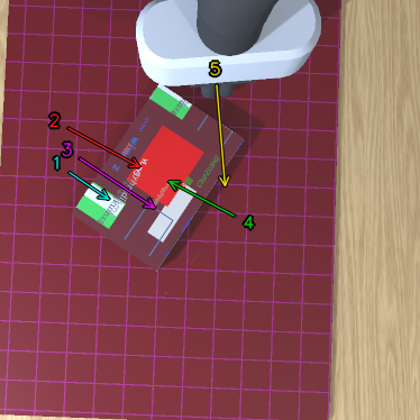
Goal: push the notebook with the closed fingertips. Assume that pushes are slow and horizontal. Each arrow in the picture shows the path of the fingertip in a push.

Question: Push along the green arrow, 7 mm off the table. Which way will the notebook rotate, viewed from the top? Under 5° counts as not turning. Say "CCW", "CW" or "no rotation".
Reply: no rotation
